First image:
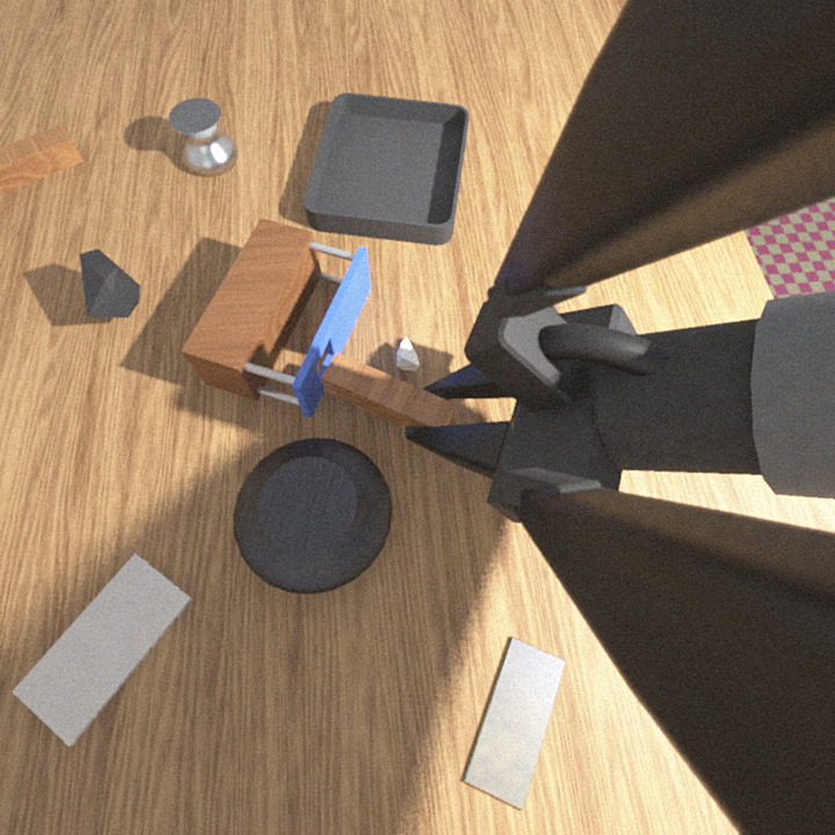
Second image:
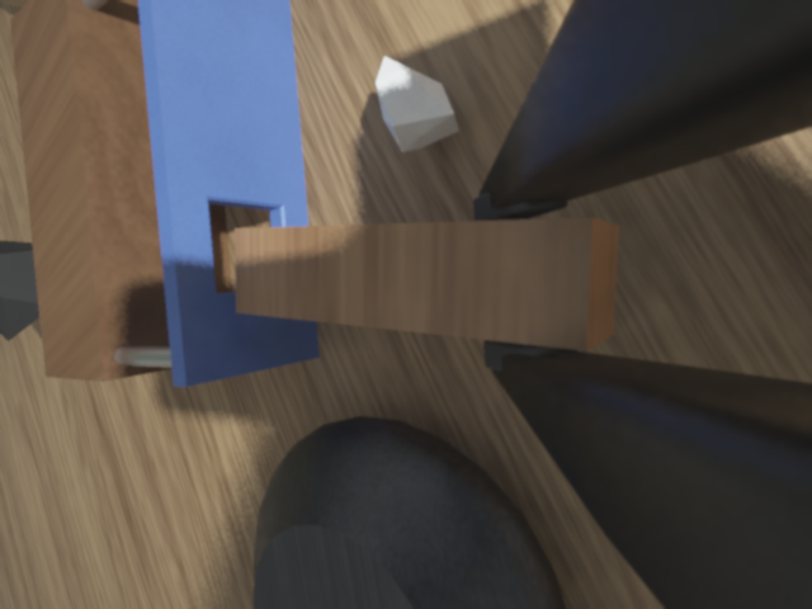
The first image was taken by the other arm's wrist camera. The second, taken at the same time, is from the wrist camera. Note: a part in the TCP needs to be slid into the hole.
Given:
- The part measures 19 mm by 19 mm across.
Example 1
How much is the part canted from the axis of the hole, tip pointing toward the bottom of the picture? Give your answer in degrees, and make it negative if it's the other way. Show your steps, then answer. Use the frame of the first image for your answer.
Tip at (330, 372)
50 mm back along its center line: (405, 405)
If it were straight, that would be at (409, 396)
The difference has a component of 9.4 px toward the bottom of the picture
At about 1.69 px/mm, that's 9.4 / 1.69 = 5.6 mm
Its rear end leans asin(5.6 / 50) = 6° that way, so its tip points toward the top of the picture
Final answer: -6

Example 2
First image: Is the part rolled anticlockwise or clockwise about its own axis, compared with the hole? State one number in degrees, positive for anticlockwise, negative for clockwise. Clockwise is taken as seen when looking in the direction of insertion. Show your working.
Across its tip, its midline runs from (323, 384) to (338, 359)
Matched to the hole, that would run from (323, 384) to (338, 359)
So it's rolled about 0°
Final answer: 0

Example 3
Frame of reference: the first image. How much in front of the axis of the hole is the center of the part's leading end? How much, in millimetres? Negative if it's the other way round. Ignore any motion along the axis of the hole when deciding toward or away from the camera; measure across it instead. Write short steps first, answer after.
The first image: tip at (330, 372), hole at (326, 361)
The second image: tip at (268, 270), hole at (252, 247)
Let g be the gap along the axis, d the offset away from the first image's camera, and s the offset downward in the first image
s ≈ 5.4 mm
In the first image it looks 4.4 mm out along the axis: 0.95 g + 0.3 d = 4.4
In the second image it looks 2.4 mm out along the axis: 0.63 g + 0.74 d + 0.21 s = 2.4
Solving: g = 5.6 mm, d = -3.1 mm
Final answer: 3.1

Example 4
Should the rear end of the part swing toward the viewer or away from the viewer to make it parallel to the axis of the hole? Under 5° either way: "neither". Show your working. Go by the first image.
If it were straight, the part would be seen about 73° from end-on
It's seen about 72° from end-on
Its rear end leans 73 - 72 = 1° toward the viewer, so its tip points away from the viewer
Final answer: neither
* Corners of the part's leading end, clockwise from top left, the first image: (336, 352), (339, 367), (324, 391), (321, 377)
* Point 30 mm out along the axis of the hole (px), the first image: (372, 375)
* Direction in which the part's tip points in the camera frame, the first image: [-0.91, -0.40, 0.13]
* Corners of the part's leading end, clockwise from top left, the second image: (234, 228), (296, 232), (297, 306), (236, 312)
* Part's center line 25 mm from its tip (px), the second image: (348, 273)
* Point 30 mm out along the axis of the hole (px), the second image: (343, 231)
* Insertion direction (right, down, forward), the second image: [-0.82, 0.05, 0.57]
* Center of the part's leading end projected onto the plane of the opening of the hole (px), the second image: (253, 272)
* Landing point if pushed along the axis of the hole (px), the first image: (322, 369)
